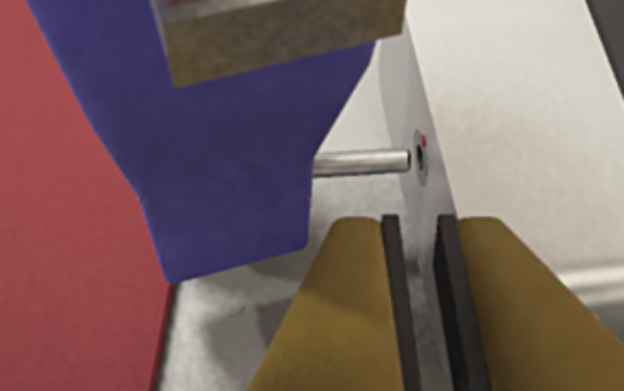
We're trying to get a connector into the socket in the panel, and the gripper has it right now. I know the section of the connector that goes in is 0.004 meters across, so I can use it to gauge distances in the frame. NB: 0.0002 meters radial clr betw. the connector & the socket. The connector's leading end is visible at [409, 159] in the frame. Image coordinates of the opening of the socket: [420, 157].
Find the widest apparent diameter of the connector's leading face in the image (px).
18 px
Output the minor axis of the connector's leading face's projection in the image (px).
2 px
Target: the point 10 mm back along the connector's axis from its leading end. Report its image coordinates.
[346, 163]
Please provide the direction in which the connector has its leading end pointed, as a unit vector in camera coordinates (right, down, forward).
[1.00, -0.06, 0.02]
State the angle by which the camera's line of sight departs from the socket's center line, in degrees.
78°
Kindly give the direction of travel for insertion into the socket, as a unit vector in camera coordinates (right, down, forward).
[0.99, -0.11, 0.09]
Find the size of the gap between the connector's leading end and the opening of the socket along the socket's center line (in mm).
1.5 mm
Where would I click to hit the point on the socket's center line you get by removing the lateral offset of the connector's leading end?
[410, 158]
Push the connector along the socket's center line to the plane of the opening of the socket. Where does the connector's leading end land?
[419, 158]
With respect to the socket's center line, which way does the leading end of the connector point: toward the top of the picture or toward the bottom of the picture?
Down
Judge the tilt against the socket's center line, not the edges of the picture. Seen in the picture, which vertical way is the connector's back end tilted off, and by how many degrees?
Up, 3°
